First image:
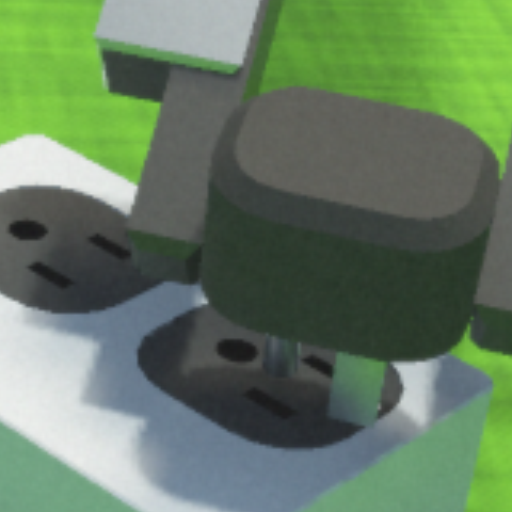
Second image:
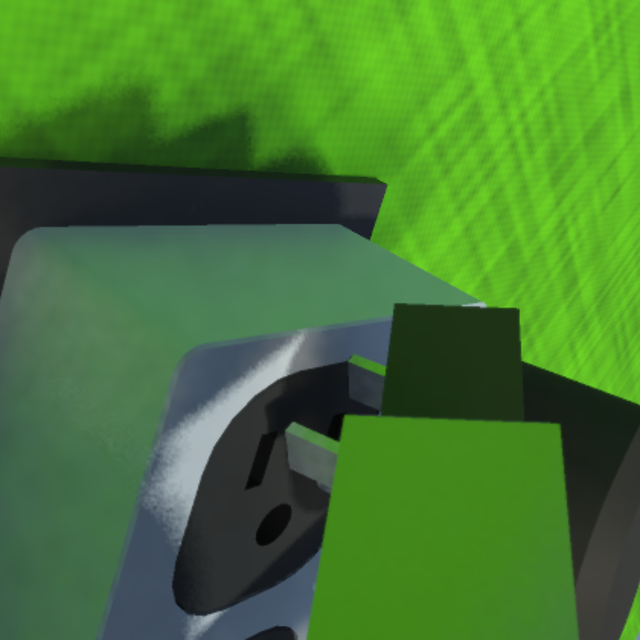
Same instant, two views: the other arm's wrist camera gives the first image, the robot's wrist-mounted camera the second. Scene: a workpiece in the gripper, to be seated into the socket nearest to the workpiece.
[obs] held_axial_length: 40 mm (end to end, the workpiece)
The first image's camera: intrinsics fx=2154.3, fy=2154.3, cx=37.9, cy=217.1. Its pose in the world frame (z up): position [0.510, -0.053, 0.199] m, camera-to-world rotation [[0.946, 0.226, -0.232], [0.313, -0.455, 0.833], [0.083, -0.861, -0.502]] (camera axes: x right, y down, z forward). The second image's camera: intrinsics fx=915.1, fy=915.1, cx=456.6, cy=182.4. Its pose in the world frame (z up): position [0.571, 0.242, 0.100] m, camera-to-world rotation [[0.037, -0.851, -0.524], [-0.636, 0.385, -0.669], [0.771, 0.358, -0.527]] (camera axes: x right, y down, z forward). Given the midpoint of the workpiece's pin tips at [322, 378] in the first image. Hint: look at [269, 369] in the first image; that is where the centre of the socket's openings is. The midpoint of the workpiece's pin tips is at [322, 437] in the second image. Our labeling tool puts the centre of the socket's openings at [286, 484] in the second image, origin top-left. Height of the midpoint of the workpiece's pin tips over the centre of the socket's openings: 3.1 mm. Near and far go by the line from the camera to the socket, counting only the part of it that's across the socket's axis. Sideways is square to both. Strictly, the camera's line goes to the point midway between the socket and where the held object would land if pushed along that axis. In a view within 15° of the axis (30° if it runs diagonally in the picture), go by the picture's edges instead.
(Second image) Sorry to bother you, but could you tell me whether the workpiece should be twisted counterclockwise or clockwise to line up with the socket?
Clockwise

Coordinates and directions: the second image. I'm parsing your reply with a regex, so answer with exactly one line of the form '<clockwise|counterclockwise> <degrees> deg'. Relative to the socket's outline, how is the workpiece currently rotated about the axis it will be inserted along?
counterclockwise 27.4 deg

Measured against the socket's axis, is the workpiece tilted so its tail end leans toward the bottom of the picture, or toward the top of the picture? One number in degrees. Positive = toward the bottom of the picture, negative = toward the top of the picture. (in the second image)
-10.5

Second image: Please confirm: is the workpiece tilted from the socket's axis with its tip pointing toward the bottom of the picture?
yes

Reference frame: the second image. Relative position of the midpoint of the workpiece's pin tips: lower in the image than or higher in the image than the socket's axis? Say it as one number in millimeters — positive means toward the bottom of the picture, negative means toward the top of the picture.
-7.0

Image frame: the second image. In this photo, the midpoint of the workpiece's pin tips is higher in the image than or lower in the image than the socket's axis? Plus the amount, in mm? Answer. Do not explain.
higher, 7.0 mm

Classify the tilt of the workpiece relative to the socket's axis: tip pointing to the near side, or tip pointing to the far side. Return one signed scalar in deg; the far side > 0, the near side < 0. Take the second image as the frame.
-5.6
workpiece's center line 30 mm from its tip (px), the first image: [349, 210]
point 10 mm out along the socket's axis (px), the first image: [279, 307]
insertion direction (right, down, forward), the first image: [-0.08, 0.86, 0.50]
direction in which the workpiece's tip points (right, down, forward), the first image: [-0.02, 0.75, 0.66]
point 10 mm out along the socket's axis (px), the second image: [342, 528]
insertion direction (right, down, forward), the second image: [-0.77, -0.36, 0.53]
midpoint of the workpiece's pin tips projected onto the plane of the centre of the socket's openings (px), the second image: [305, 425]
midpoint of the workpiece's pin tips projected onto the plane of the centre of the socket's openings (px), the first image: [319, 397]
